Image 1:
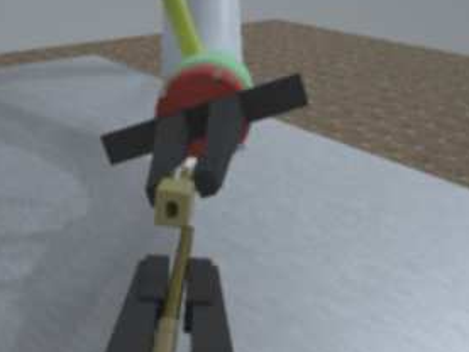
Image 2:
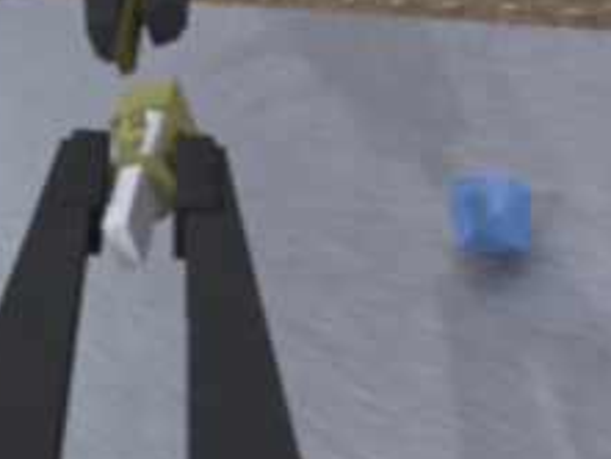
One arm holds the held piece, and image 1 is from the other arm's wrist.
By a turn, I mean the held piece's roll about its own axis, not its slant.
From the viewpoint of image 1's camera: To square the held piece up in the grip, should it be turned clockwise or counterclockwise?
Counterclockwise
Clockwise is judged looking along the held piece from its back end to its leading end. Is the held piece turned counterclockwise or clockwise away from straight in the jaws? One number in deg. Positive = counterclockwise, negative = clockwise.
22
